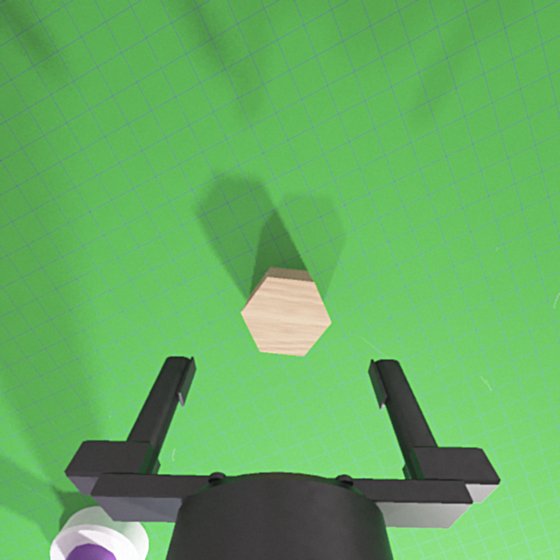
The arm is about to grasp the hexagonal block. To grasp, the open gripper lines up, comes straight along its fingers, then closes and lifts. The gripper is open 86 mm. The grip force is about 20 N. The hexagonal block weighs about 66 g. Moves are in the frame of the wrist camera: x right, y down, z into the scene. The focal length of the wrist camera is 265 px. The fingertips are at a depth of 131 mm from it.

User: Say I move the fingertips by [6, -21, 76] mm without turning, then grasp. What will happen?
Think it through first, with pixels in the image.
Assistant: Open fingertips: [233, 305] and [344, 306]
Their height above the table: 19 mm
Way in: clear.
The fingers overlap it by 27 mm from their tips.
Width at the pads: 62 mm
Once gripped, the pads press on it head-on.
Weight: about 66 g
Center of mass: [285, 308]
The pads can hold that.
Answer: It's held firmly, and lifts cleanly.
